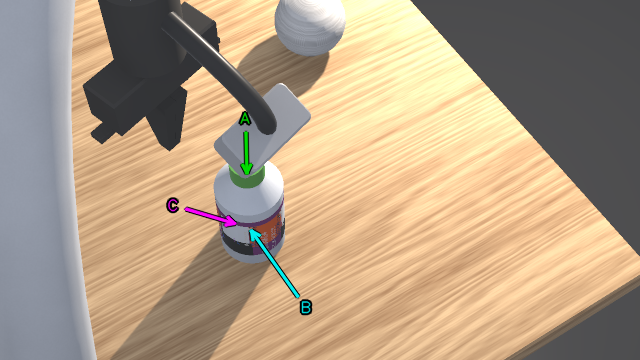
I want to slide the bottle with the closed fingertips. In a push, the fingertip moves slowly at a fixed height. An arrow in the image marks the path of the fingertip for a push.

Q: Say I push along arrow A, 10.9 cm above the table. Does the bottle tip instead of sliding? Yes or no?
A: Yes
